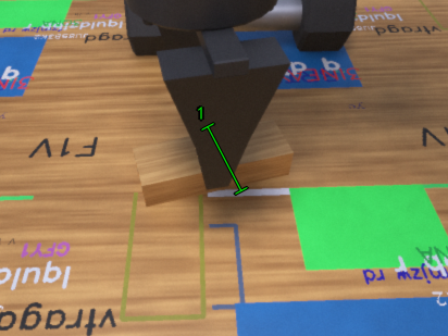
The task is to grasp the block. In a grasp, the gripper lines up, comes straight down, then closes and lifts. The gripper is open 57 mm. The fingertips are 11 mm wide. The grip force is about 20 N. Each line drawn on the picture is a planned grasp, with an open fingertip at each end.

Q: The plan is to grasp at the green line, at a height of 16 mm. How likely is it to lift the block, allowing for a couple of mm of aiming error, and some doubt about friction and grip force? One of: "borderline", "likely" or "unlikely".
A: likely
